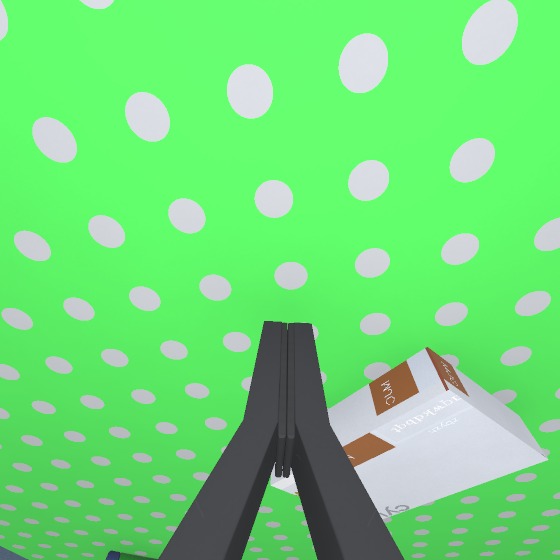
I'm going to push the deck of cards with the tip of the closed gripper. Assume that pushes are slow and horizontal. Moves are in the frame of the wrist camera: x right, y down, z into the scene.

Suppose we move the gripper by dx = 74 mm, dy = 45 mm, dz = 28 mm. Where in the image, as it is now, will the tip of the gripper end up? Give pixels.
(474, 444)

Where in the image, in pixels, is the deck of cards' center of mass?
(392, 451)

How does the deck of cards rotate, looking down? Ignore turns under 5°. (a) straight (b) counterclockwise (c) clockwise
c

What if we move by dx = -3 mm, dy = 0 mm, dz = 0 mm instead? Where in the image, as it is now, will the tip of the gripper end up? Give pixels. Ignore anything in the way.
(275, 343)

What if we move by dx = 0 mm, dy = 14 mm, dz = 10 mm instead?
(285, 380)

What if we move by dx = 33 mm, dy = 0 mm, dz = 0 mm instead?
(396, 343)

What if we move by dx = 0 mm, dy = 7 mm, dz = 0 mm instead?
(286, 367)

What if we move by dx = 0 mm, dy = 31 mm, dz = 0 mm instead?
(286, 448)
